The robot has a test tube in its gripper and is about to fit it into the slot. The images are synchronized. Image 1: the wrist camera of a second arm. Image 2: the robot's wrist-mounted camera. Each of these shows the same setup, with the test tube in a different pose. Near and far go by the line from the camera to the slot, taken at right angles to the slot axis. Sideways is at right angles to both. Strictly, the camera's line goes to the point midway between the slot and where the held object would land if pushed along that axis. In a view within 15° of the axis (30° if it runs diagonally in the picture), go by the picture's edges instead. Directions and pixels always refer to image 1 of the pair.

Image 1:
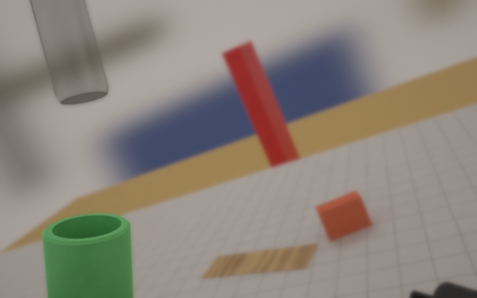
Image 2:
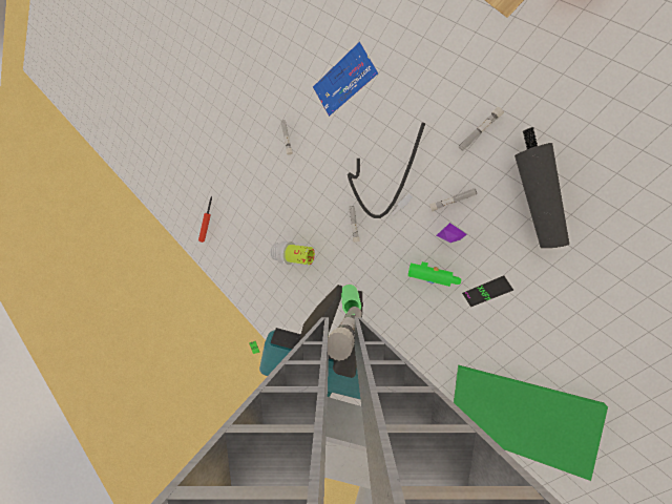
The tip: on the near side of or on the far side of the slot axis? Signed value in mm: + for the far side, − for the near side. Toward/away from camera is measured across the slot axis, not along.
5.4
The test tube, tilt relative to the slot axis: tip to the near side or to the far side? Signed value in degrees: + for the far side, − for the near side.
-16
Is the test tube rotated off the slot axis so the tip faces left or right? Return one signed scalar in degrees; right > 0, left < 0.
11
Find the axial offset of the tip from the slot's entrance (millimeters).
19.3

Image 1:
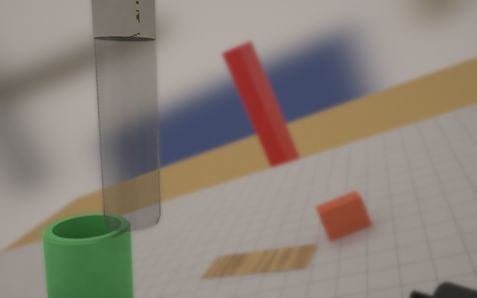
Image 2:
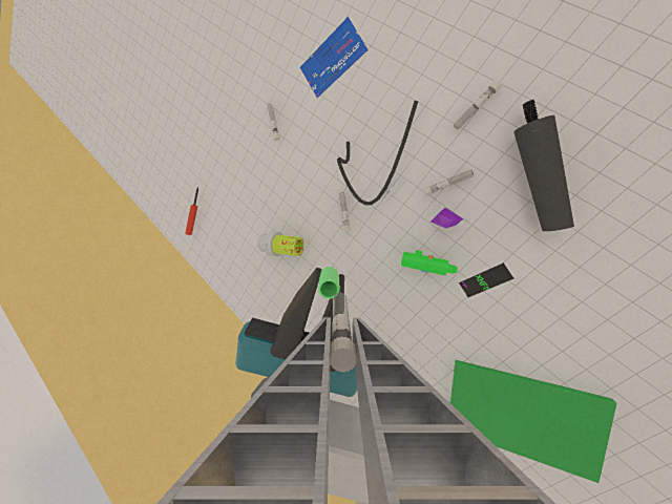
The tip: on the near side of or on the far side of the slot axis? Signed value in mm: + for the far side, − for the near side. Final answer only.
-5.0
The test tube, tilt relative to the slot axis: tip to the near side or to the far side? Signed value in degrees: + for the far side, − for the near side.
0
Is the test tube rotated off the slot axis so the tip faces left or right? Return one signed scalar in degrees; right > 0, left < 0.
0
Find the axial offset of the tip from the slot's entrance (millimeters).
1.6
